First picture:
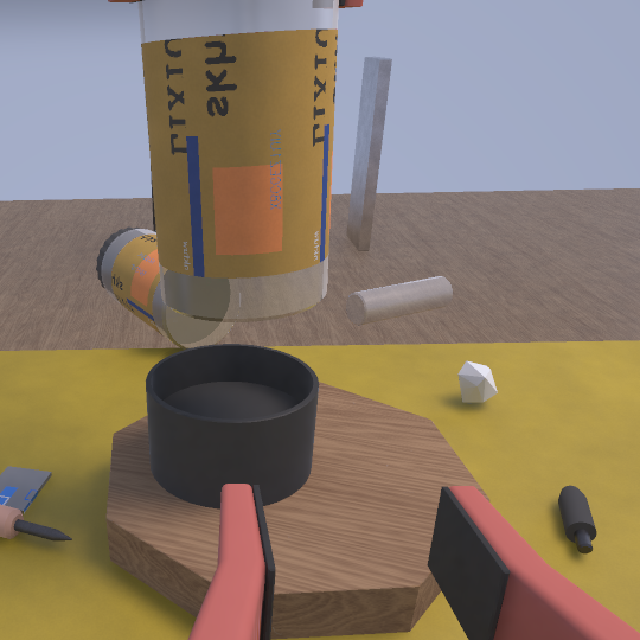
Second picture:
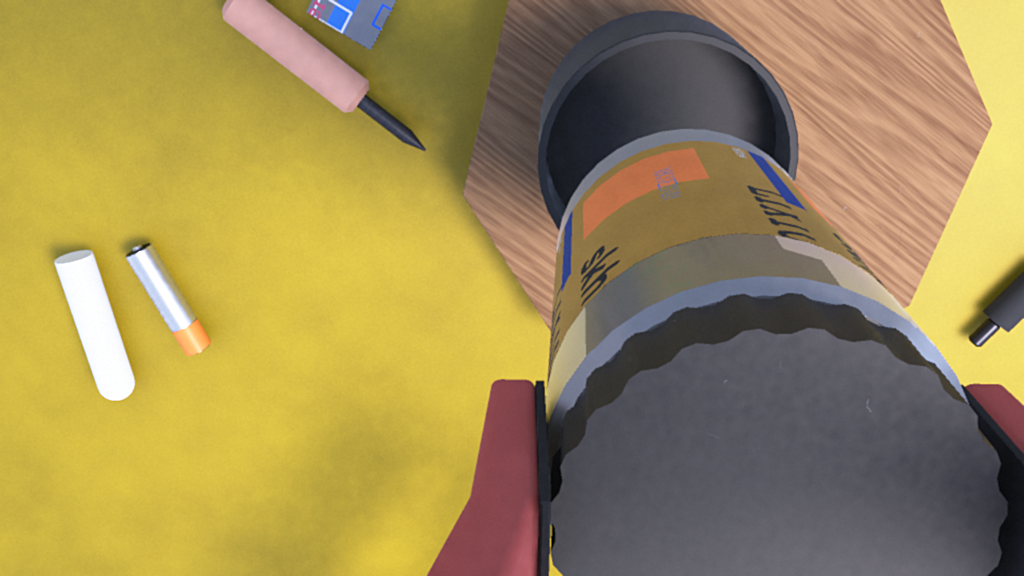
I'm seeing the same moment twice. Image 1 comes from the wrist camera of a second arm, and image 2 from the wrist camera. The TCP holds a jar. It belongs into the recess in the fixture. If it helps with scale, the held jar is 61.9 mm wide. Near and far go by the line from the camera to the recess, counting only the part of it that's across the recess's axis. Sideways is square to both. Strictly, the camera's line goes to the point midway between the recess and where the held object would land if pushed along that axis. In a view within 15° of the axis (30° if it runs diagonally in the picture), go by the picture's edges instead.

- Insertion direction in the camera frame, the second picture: [0.04, -0.39, 0.92]
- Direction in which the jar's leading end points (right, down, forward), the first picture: [0.06, 0.88, 0.47]
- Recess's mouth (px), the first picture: (231, 378)
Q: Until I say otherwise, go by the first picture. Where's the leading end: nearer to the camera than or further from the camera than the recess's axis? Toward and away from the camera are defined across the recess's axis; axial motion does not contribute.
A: Nearer
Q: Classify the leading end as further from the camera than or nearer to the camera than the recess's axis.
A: Nearer
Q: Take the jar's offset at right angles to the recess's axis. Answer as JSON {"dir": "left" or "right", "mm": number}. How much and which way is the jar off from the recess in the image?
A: {"dir": "right", "mm": 4}
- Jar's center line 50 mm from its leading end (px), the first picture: (240, 155)
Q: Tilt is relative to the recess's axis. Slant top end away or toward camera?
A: toward
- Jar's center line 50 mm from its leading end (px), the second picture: (707, 330)
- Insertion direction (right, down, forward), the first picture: [0.02, 0.86, 0.50]
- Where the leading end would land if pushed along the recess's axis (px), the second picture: (664, 201)
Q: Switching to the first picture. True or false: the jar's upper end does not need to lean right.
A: false
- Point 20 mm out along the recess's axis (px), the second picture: (675, 184)
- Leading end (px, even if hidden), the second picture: (682, 251)
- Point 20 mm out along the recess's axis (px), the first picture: (232, 334)
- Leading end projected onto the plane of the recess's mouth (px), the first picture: (241, 390)
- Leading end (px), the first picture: (243, 296)
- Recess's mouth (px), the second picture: (667, 163)
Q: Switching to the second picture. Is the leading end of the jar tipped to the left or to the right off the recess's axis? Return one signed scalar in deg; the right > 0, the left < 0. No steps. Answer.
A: 0
